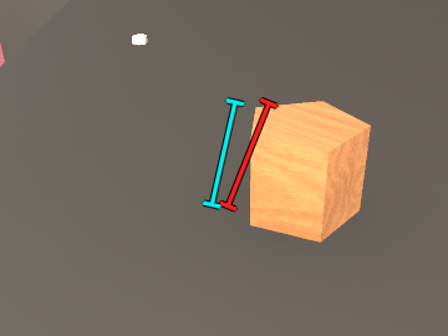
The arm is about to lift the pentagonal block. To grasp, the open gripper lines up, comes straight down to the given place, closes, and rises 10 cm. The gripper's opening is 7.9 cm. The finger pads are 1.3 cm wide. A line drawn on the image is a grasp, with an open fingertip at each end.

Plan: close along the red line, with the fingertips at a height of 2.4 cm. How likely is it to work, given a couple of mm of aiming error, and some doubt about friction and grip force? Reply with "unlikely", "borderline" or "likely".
likely
